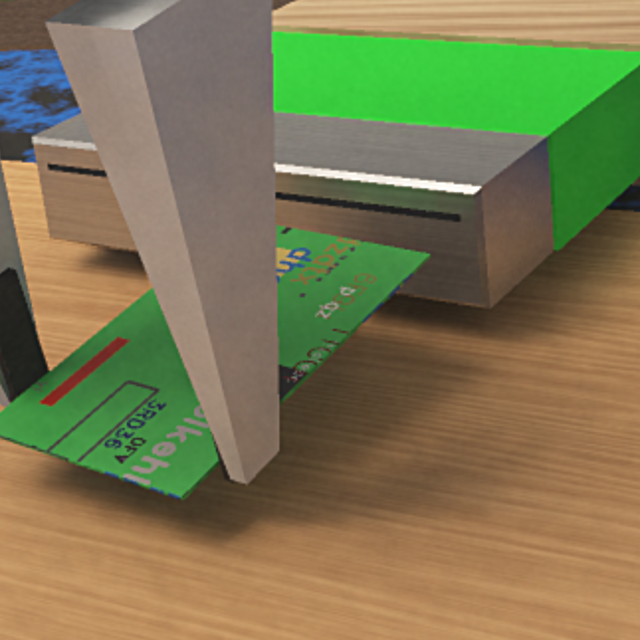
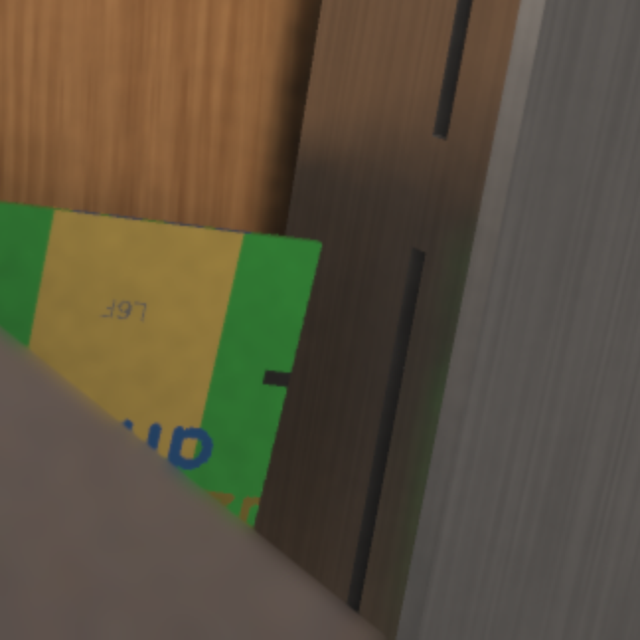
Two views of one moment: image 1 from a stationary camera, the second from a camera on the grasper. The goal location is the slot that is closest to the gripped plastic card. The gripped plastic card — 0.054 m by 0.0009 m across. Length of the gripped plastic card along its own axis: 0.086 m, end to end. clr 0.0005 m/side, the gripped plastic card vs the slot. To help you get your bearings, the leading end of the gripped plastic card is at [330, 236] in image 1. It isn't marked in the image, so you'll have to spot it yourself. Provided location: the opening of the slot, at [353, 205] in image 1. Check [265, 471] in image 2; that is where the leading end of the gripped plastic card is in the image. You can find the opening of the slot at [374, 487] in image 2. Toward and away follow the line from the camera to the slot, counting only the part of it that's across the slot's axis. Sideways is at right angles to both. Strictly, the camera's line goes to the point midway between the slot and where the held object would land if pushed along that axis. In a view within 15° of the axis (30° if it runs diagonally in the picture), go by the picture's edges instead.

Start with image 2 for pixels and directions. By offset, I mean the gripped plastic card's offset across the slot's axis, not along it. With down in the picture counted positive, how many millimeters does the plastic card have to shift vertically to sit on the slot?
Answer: 2.1 mm
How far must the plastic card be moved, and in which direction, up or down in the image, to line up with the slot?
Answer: 2.1 mm down
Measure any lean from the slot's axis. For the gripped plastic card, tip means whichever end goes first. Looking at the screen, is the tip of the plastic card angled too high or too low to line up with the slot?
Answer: Too low
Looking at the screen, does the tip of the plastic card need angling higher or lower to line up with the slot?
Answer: Higher
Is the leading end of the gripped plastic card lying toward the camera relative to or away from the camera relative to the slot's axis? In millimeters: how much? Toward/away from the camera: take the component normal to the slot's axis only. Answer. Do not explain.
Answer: Away, 2.7 mm
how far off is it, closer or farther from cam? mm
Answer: farther, 2.7 mm
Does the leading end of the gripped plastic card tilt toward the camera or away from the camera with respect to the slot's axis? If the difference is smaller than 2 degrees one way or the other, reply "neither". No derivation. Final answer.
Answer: Toward
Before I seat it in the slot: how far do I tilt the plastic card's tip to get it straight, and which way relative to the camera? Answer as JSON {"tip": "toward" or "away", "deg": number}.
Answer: {"tip": "away", "deg": 5}
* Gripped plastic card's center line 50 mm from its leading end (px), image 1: [192, 358]
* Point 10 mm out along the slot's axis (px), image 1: [331, 220]
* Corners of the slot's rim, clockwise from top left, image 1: [257, 189], [458, 214], [458, 222], [258, 196]
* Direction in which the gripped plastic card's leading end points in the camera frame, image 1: [0.59, -0.48, 0.66]
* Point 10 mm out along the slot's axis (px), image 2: [292, 491]
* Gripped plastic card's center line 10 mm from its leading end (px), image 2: [176, 461]
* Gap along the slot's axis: 10.8 mm
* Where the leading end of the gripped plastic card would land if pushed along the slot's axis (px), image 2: [352, 468]
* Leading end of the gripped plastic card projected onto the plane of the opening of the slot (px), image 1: [354, 219]
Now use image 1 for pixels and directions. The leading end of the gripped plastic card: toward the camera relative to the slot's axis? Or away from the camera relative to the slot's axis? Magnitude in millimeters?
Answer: Away, 2.2 mm
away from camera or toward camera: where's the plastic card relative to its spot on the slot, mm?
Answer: away from camera, 2.2 mm
